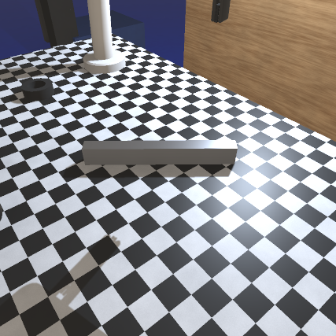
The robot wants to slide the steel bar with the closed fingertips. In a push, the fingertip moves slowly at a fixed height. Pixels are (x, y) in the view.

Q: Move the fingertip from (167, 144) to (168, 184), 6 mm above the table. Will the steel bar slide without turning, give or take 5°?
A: No
